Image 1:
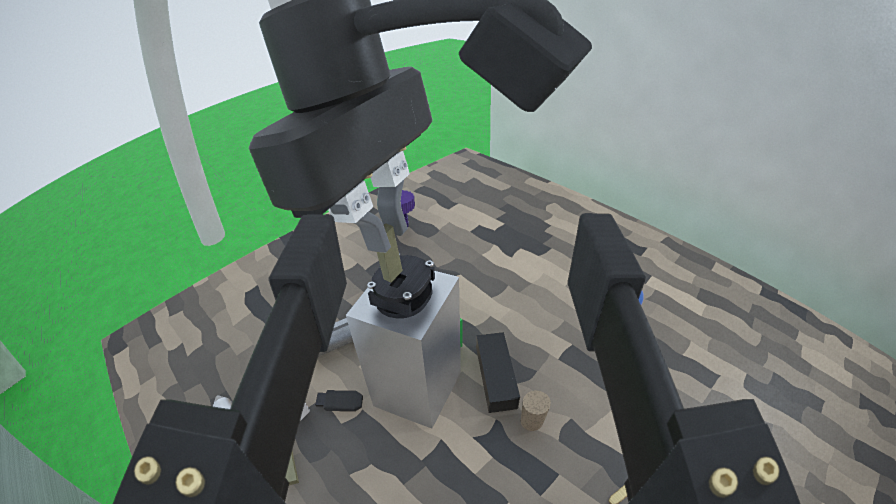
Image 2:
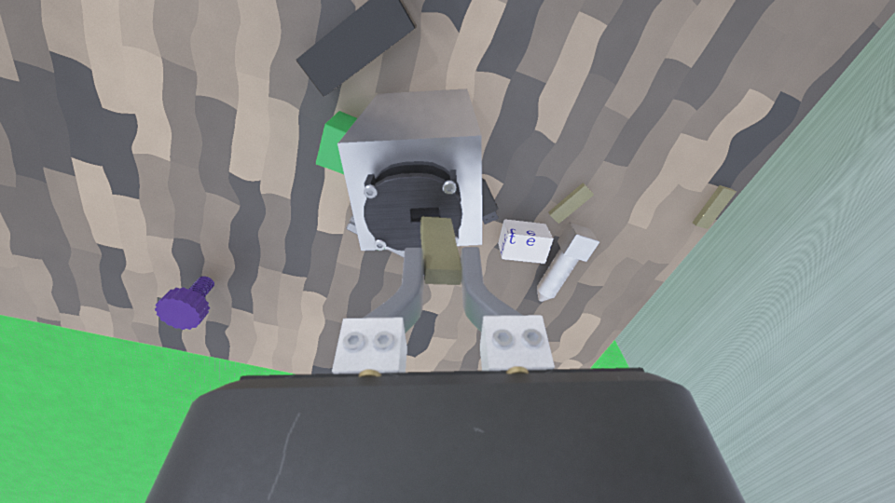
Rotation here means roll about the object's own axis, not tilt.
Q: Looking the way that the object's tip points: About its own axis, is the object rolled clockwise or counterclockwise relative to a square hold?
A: clockwise
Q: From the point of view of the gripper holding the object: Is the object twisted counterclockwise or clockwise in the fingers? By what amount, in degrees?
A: clockwise, 7°
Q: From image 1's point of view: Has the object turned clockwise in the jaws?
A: yes
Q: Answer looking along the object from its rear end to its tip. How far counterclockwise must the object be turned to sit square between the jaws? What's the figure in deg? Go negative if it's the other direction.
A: 7
